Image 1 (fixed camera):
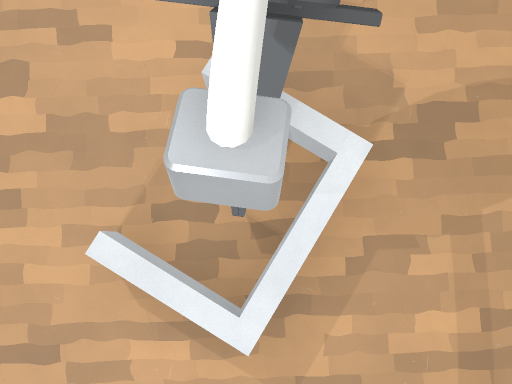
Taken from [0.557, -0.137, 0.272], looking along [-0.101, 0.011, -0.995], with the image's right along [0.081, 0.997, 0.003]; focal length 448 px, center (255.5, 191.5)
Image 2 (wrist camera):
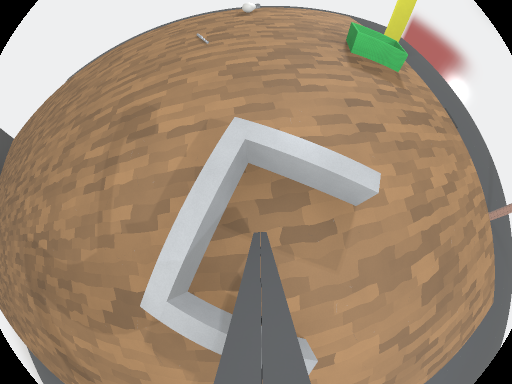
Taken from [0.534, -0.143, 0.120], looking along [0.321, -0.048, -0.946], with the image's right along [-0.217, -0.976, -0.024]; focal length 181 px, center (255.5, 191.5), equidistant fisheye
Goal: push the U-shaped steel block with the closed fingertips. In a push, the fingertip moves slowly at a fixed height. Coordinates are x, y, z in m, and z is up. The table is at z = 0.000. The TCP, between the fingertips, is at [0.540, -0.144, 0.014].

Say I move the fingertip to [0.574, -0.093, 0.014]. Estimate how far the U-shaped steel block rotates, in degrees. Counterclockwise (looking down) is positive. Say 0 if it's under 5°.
0

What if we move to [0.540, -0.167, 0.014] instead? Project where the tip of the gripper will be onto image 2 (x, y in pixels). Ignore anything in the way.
[297, 230]

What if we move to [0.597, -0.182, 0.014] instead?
[294, 145]
